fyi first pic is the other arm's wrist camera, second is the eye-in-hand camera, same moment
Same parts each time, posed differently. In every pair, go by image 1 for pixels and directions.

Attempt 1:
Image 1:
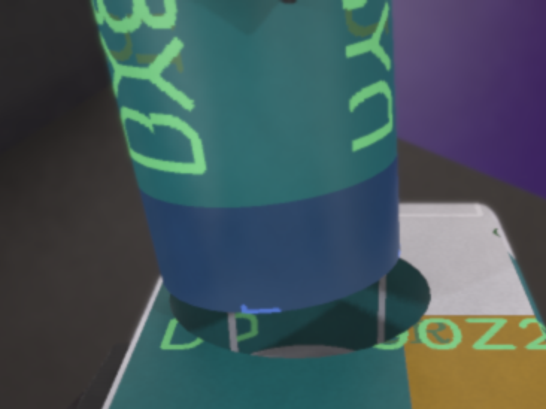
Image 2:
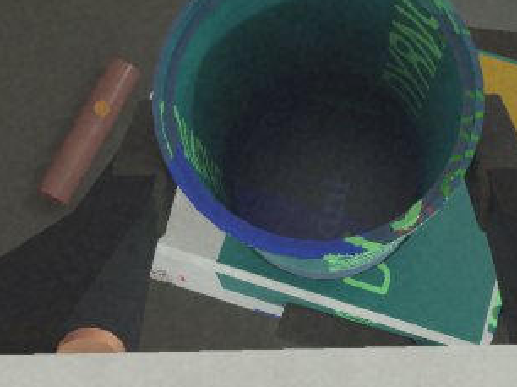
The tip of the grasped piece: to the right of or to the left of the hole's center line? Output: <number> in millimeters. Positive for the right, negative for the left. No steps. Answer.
-2.9
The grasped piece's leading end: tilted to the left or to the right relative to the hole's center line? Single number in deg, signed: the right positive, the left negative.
5.1
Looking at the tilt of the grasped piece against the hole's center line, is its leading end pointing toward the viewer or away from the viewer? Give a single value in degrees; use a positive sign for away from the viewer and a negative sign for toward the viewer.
-1.1
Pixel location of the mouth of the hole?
[301, 289]

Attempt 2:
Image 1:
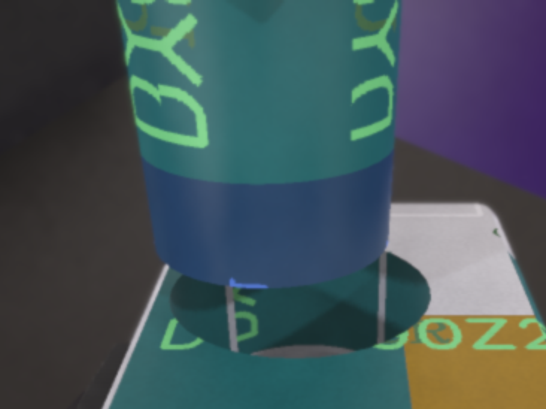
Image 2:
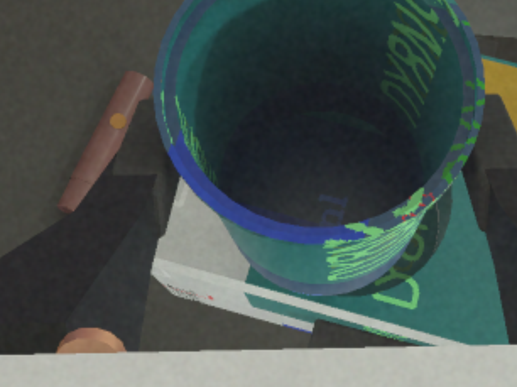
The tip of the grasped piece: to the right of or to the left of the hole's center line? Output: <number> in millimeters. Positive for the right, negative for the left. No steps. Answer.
-4.1
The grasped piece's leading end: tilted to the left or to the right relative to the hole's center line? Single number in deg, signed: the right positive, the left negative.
0.0
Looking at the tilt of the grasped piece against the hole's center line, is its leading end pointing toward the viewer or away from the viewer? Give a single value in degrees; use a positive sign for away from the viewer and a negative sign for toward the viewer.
-0.2
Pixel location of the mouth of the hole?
[301, 289]
